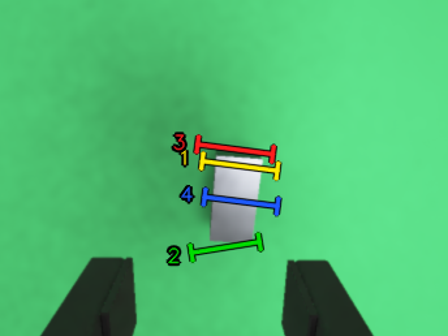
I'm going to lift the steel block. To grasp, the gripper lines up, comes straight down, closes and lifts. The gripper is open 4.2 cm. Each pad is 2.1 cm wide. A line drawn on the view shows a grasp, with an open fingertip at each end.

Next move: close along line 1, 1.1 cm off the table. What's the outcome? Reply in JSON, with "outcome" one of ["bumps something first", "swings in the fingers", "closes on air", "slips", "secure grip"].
{"outcome": "secure grip"}
